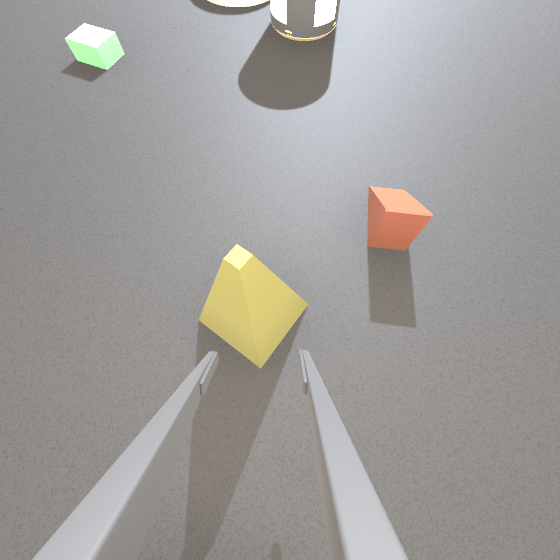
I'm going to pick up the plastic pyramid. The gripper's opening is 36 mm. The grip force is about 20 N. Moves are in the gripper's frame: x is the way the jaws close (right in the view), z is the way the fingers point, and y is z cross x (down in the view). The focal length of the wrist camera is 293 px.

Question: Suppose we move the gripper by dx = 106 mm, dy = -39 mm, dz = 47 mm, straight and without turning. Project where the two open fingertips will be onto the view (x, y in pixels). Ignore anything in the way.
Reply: (415, 253) and (477, 253)

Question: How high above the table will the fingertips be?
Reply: 38 mm

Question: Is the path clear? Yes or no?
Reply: Yes
